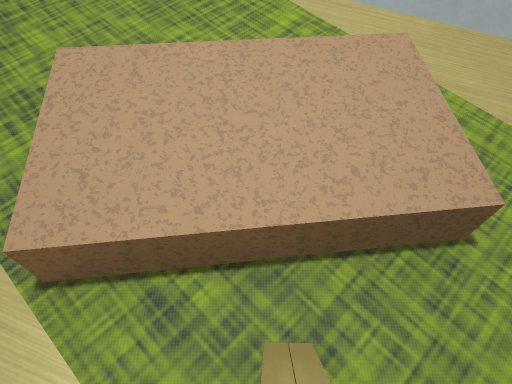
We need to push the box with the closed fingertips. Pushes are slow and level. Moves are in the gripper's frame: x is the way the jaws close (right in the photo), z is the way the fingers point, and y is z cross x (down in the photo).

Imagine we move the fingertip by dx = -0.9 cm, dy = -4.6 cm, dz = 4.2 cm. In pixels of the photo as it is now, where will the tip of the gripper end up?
(258, 197)

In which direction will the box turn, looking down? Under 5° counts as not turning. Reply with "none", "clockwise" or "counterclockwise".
none

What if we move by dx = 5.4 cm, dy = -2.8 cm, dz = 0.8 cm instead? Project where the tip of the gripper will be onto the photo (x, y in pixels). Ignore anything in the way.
(453, 274)

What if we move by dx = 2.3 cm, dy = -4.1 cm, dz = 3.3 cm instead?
(341, 214)
